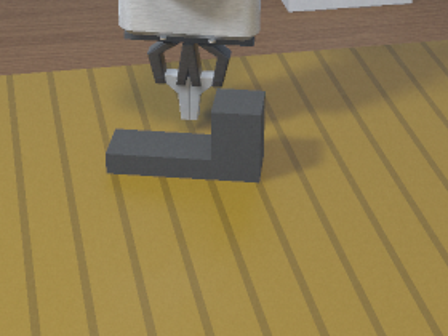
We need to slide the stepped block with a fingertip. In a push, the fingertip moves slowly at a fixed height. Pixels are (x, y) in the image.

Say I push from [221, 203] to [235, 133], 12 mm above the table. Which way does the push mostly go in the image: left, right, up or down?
up

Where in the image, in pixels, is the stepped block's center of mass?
[208, 142]

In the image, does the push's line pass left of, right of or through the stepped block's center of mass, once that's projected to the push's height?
Right of it

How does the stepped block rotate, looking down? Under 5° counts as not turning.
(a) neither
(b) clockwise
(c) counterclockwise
c
